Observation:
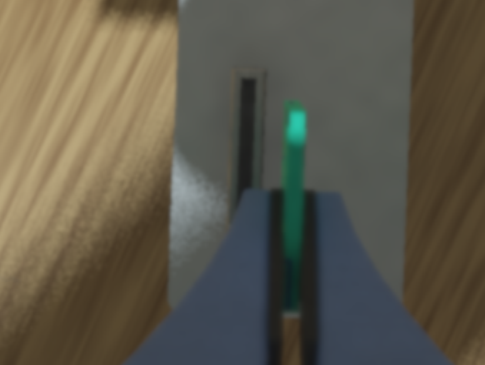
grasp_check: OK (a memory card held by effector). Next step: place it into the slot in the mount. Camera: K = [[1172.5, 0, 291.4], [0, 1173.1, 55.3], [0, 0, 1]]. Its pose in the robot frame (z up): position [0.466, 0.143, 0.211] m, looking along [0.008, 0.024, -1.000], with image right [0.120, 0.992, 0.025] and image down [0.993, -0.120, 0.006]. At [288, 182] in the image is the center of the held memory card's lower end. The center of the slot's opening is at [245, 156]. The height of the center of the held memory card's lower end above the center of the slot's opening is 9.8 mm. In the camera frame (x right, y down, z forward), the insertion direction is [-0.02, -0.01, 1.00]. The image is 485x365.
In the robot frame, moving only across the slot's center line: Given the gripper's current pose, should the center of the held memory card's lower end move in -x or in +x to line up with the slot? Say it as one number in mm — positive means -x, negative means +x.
4
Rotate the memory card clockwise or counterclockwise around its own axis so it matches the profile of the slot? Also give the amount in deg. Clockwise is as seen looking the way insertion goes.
0 degrees
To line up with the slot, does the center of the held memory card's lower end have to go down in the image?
No
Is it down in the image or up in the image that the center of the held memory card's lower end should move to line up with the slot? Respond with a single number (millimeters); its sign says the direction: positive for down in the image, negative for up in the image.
-3
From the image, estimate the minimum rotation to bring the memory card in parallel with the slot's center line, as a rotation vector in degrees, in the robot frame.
[0, 0, 0]
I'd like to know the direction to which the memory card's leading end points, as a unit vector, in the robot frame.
[0.00, 0.00, -1.00]
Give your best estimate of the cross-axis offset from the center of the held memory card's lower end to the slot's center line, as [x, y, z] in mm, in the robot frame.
[-3.6, -6.0, 0.0]
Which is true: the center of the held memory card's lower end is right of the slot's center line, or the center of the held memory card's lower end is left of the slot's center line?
Right
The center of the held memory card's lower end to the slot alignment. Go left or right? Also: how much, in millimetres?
Left, 6 mm
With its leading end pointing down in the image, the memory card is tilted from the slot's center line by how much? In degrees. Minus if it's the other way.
0
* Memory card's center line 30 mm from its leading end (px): [293, 209]
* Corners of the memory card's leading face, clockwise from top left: [284, 99], [298, 100], [292, 264], [278, 264]
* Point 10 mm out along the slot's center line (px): [244, 162]
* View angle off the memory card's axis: 6 degrees
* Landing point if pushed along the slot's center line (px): [287, 175]
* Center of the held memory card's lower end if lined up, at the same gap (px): [245, 162]
